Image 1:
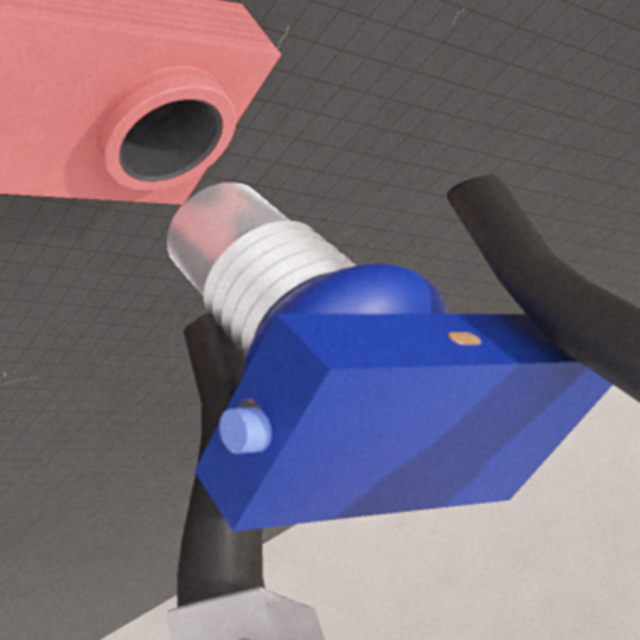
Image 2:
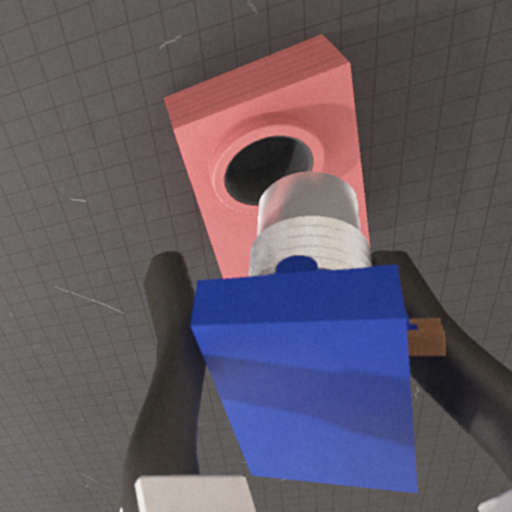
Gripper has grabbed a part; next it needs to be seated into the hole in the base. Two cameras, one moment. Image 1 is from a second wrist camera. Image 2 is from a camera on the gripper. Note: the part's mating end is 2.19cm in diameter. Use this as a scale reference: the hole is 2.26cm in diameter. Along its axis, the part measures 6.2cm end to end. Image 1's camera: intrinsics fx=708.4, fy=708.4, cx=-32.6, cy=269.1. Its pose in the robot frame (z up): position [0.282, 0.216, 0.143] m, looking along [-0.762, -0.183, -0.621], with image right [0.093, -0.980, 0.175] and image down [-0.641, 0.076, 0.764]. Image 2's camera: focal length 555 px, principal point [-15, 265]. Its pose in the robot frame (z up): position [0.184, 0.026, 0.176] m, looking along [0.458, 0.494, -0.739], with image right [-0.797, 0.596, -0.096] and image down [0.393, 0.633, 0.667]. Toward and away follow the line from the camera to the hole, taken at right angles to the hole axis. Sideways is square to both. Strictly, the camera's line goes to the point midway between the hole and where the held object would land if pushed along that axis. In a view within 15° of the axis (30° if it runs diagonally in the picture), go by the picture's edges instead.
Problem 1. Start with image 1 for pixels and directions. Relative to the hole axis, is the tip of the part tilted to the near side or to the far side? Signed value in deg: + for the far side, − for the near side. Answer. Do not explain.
11
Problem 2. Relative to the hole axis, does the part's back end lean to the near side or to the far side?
near side
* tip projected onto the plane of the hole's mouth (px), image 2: [280, 158]
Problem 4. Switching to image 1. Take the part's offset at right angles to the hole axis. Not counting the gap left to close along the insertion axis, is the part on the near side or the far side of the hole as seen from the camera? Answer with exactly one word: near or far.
far
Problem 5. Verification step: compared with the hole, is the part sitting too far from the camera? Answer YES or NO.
YES
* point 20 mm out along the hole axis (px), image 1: [204, 204]
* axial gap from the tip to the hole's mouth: 22.3 mm
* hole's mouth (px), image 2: [267, 172]
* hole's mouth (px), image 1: [170, 142]
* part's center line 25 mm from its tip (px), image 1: [281, 294]
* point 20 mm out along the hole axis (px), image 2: [288, 212]
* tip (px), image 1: [212, 226]
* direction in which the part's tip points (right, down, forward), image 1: [-0.24, -0.56, 0.79]
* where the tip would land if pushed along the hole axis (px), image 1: [175, 157]
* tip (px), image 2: [306, 203]
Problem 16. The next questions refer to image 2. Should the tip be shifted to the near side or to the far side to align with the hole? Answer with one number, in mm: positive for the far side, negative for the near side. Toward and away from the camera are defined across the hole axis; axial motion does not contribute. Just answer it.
2.4
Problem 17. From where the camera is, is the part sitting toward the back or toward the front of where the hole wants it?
front
